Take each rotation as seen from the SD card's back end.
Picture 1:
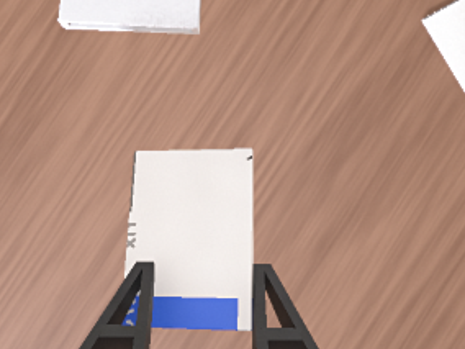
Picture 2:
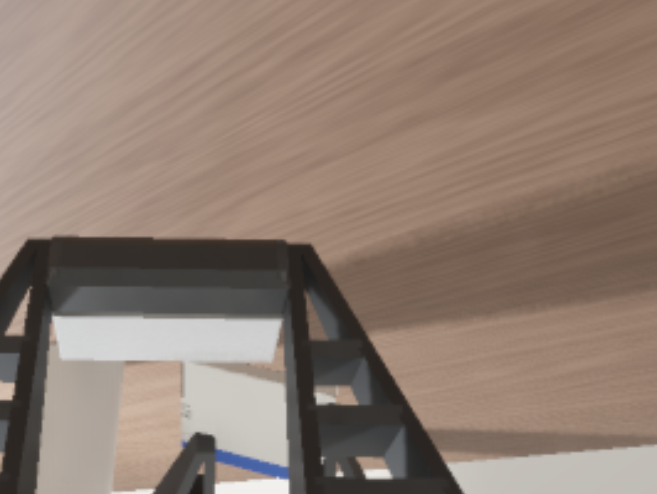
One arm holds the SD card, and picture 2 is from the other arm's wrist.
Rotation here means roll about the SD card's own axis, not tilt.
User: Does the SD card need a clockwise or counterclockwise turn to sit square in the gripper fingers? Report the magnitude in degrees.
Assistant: 14 degrees clockwise
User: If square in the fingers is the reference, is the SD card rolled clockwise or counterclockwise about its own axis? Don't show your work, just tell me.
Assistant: counterclockwise
